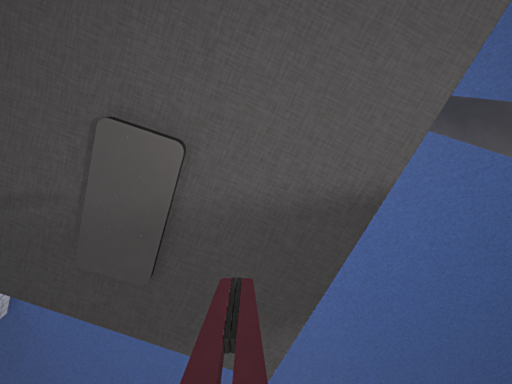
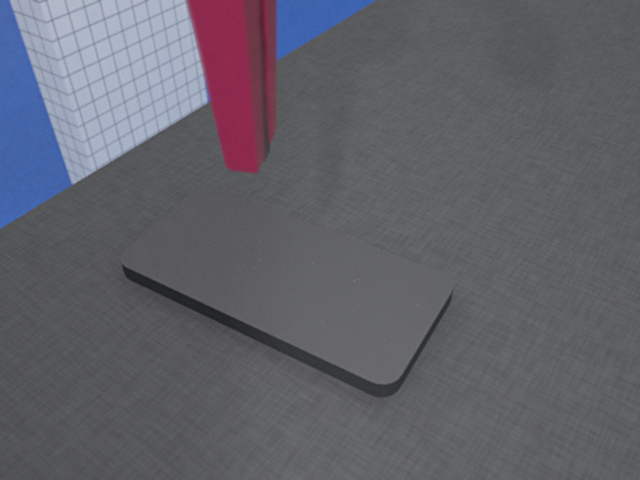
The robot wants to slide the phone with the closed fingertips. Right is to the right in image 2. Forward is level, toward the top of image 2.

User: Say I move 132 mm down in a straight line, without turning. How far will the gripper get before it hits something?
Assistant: All the way
